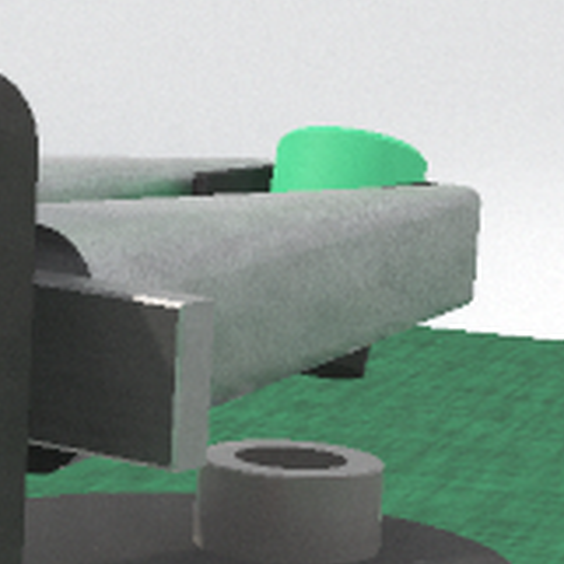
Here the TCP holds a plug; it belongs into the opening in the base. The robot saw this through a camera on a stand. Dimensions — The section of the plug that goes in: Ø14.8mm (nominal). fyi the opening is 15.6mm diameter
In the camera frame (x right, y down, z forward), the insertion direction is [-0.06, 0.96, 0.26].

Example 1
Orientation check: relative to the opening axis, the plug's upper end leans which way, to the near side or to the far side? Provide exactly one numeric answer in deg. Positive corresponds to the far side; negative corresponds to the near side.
21

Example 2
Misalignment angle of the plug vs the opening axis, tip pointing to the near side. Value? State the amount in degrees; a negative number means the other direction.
21

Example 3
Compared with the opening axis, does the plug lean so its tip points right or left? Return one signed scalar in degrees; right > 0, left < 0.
-5

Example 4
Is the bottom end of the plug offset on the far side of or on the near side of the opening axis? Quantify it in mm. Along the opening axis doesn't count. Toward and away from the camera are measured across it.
Can't tell exactly from this view: probably between 2.0 mm to the near side and 8.0 mm to the far side. A closer look or another angle would help.

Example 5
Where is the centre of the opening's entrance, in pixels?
(291, 457)

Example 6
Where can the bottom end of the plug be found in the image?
(319, 369)

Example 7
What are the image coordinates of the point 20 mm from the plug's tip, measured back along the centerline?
(341, 227)

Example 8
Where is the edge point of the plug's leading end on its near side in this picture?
(322, 360)

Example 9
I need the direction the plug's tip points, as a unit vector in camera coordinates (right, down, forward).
[-0.15, 0.98, -0.11]

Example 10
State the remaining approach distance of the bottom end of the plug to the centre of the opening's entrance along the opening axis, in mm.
12.2 mm

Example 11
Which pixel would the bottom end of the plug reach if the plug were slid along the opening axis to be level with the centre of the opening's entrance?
(314, 456)

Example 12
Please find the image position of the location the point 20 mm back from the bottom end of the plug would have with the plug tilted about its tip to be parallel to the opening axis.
(328, 222)
